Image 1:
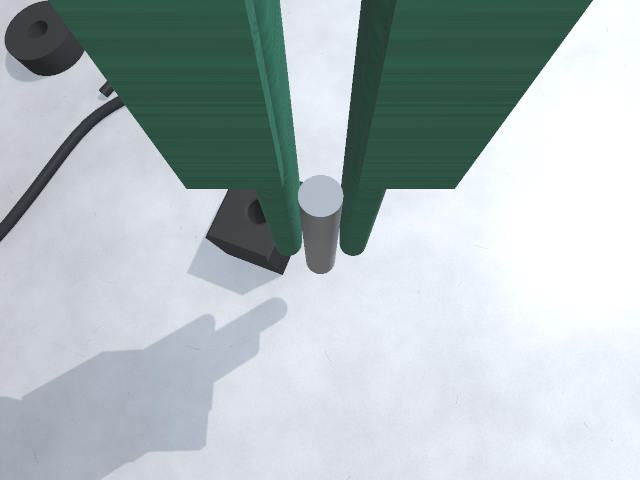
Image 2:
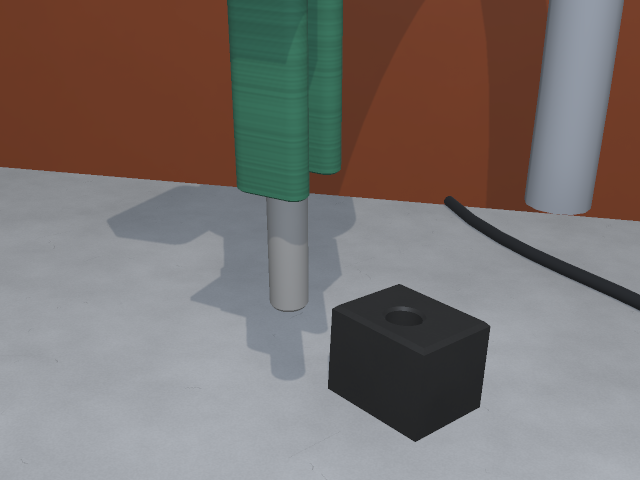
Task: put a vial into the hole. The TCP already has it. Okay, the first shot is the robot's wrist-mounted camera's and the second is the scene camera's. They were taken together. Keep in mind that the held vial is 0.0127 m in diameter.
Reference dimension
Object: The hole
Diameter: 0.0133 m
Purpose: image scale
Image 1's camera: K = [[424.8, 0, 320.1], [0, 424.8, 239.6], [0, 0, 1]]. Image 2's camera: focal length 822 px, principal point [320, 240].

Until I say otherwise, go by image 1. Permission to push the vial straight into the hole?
Not yet. Tilt the vial's top 7.5° left, pivoting on its tip. Shift the vial 32 mm left and 29 mm toward the top of the picture. Then push it straight in.
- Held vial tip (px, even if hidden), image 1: [320, 260]
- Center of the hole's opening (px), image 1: [259, 210]
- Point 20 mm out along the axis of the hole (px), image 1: [247, 195]
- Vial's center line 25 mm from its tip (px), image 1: [320, 244]
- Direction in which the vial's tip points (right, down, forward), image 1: [0.00, 0.30, 0.96]
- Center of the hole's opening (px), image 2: [404, 316]
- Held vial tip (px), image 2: [289, 302]
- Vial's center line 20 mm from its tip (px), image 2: [288, 248]
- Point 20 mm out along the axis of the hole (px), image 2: [408, 263]
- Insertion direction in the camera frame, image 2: [-0.05, 0.93, 0.35]
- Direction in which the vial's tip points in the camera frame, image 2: [0.00, 0.88, 0.47]
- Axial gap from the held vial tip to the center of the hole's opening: 11 mm
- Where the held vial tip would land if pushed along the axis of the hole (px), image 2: [288, 332]
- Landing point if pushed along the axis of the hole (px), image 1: [323, 266]

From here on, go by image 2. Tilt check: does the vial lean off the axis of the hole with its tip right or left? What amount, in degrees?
2.2° right
